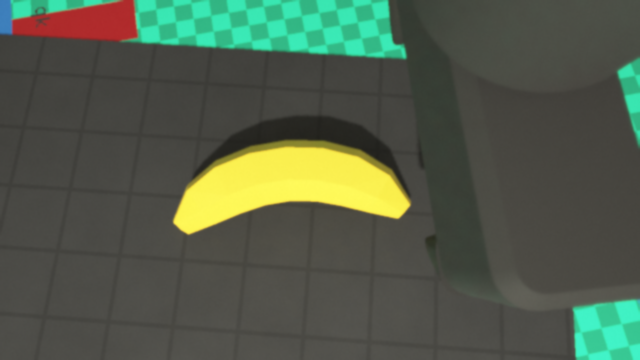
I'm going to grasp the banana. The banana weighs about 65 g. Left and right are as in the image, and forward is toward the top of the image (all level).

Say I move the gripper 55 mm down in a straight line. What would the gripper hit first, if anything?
The table
